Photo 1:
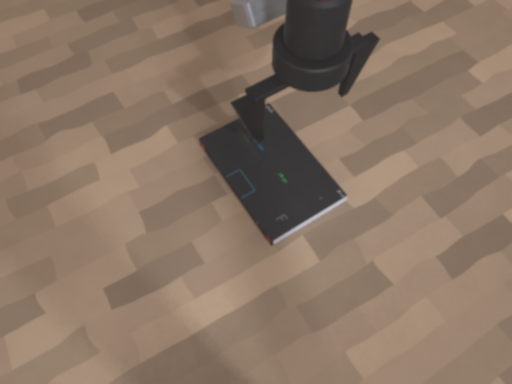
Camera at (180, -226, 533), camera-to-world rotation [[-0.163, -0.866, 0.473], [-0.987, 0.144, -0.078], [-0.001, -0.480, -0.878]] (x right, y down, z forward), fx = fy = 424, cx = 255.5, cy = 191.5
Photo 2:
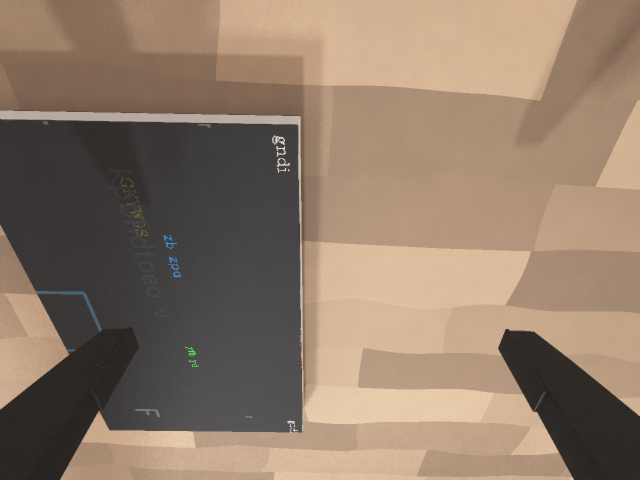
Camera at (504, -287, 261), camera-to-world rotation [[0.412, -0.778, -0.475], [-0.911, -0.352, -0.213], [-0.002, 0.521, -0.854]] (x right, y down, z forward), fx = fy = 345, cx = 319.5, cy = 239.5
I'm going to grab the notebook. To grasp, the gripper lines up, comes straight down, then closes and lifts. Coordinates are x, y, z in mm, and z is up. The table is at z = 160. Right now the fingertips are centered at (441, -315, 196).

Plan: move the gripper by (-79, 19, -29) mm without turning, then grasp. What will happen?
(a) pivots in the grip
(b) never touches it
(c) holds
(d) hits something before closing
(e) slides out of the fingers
c

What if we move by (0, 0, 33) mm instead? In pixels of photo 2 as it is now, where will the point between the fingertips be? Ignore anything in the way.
(318, 477)

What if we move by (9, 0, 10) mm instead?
(334, 347)

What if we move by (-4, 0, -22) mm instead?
(313, 295)

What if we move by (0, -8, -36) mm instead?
(340, 267)
